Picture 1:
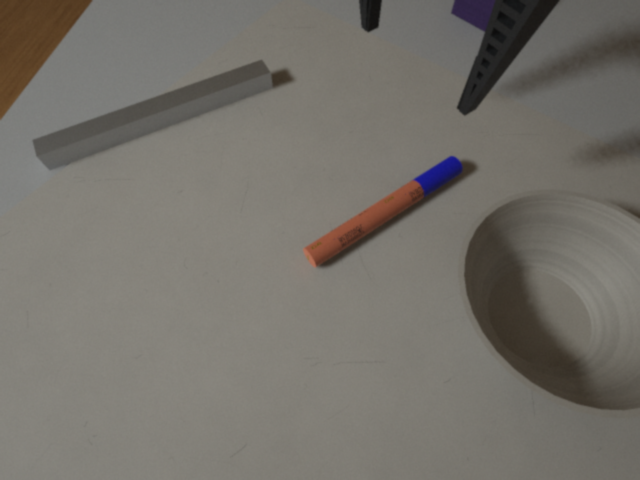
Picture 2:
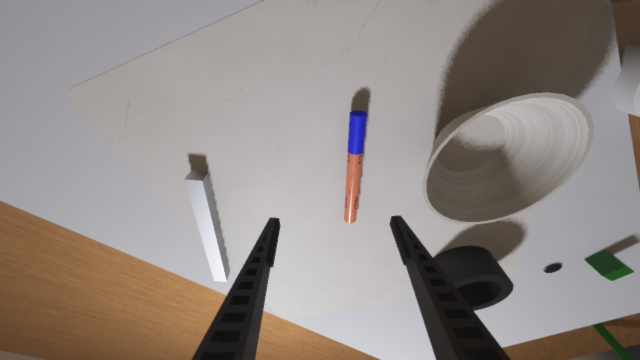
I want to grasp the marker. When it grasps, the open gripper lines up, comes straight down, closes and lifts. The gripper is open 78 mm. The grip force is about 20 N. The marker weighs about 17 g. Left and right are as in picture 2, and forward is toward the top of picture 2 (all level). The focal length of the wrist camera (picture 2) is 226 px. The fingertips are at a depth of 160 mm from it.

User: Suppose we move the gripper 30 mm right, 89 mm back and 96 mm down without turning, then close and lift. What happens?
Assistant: It's held firmly, and lifts cleanly.
